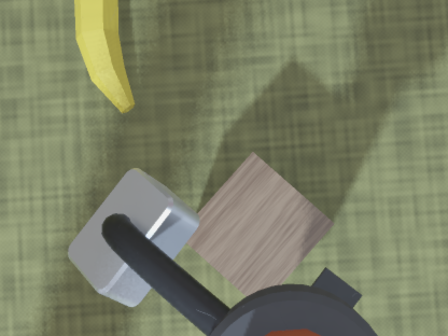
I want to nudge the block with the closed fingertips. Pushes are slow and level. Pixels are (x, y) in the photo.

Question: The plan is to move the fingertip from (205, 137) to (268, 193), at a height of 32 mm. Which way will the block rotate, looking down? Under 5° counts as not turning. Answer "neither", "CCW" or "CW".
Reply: CW
